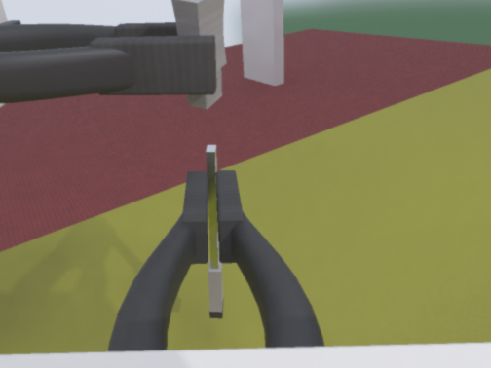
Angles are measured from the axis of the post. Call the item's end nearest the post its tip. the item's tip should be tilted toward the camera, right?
yes
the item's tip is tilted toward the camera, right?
no
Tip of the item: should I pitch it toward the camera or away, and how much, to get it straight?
Toward, 13°
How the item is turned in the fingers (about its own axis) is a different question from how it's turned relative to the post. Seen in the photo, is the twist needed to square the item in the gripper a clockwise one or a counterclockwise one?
It's a counterclockwise twist.
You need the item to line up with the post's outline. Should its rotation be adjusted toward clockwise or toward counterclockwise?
It should be adjusted toward counterclockwise.
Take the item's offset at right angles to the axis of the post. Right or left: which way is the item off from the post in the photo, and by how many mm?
Left, 1.6 mm
